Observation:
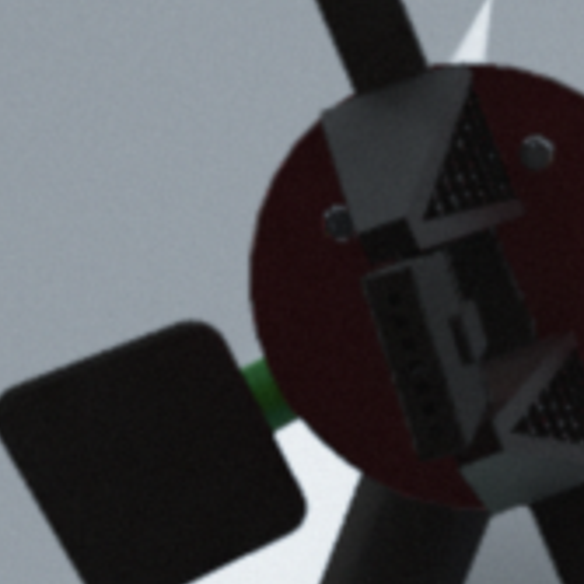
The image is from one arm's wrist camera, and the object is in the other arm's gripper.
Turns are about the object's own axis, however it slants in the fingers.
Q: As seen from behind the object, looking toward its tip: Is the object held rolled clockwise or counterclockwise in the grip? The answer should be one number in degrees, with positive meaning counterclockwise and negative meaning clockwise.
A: +6
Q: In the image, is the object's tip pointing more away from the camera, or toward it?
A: toward
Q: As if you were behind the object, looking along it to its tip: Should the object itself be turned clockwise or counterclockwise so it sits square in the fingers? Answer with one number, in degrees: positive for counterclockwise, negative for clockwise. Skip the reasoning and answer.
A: -6
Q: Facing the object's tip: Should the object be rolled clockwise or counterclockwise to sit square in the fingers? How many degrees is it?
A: counterclockwise, 6°
